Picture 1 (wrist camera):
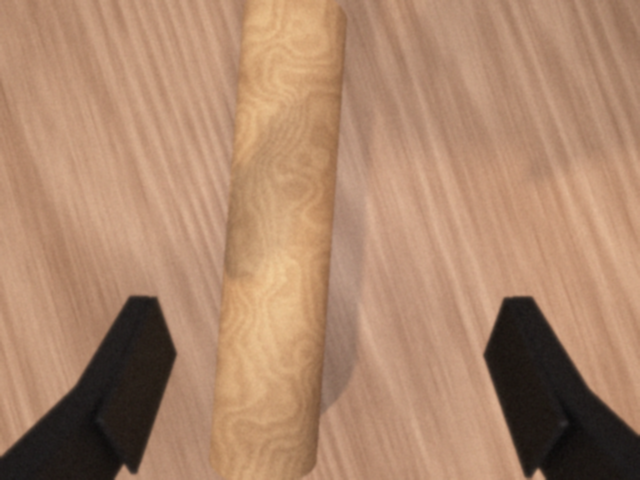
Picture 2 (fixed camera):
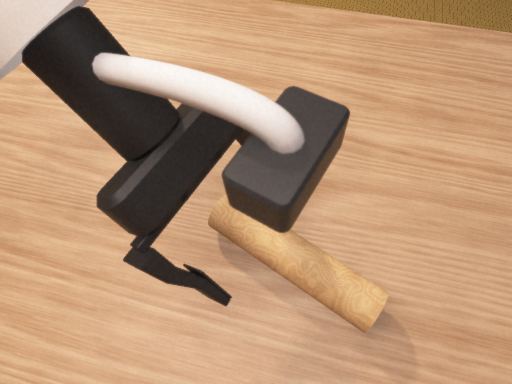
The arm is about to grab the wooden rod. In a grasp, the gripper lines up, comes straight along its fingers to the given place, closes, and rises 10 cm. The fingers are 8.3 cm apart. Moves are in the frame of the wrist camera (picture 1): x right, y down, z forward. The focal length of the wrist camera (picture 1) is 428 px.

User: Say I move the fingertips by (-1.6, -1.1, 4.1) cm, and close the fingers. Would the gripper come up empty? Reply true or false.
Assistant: false
